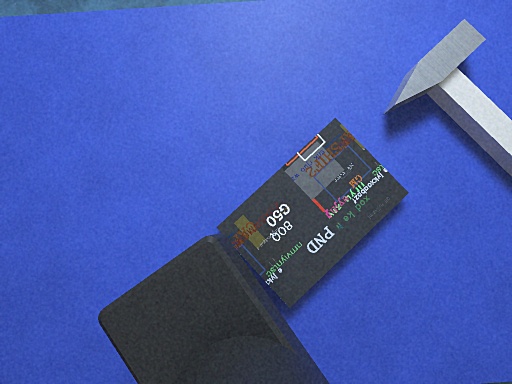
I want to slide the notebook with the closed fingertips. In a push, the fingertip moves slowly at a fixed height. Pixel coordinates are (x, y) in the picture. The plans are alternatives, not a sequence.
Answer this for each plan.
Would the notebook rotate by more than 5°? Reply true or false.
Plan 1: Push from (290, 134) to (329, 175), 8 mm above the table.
true
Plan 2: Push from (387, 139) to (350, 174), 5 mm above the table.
false
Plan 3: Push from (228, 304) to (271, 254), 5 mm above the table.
false
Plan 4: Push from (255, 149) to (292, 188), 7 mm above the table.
false
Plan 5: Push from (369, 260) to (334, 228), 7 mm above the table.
false
